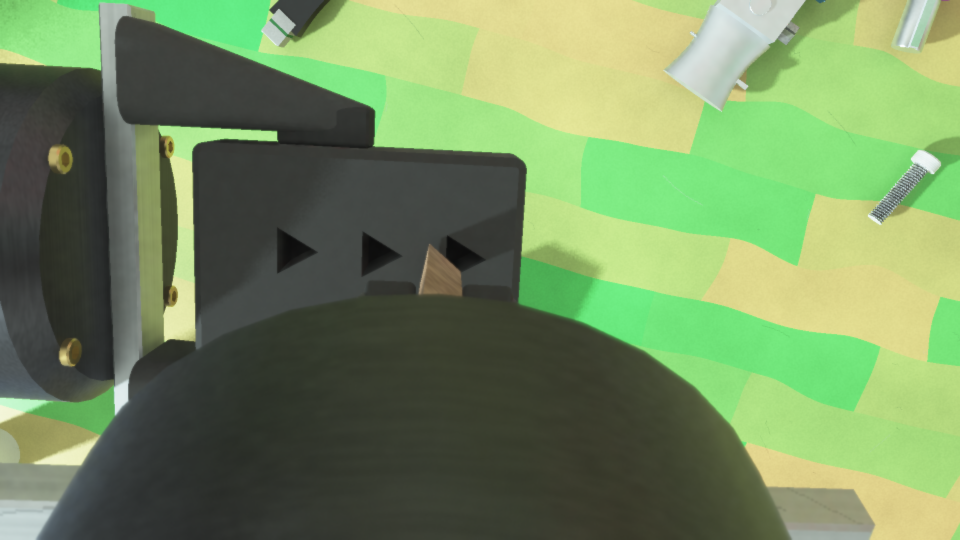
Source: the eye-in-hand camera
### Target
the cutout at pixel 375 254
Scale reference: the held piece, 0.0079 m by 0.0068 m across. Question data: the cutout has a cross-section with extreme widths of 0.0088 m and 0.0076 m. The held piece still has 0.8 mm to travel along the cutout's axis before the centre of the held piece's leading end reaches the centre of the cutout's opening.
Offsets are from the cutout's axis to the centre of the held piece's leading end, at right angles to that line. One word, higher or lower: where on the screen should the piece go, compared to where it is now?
higher
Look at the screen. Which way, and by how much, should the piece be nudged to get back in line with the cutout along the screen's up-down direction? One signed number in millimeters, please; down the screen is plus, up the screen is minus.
-2.1 mm
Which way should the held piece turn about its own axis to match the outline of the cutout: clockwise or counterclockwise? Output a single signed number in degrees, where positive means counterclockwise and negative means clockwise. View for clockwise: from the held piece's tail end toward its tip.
10
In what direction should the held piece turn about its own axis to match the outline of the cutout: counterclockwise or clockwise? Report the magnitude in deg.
Counterclockwise, 10°
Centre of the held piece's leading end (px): (436, 266)
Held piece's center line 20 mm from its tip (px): (435, 290)
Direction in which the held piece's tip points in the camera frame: [-0.04, -0.20, 0.98]
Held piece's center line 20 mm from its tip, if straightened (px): (435, 290)
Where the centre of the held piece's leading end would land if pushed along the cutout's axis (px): (436, 265)
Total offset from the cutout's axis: 11.6 mm
